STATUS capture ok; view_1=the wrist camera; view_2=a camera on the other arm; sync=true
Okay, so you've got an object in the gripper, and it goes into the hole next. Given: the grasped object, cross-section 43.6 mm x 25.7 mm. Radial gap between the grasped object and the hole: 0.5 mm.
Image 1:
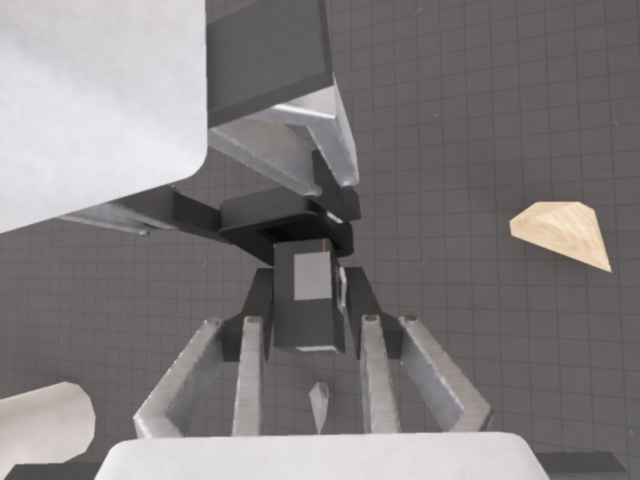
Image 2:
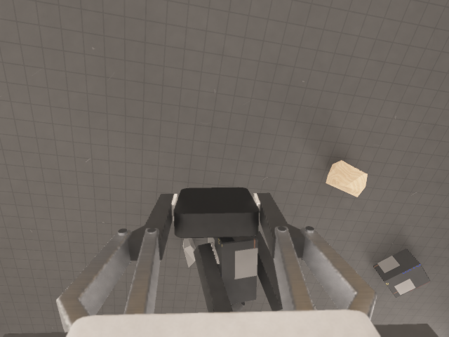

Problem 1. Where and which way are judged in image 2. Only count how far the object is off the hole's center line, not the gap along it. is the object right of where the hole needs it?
yes
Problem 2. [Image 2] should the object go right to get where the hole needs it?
no
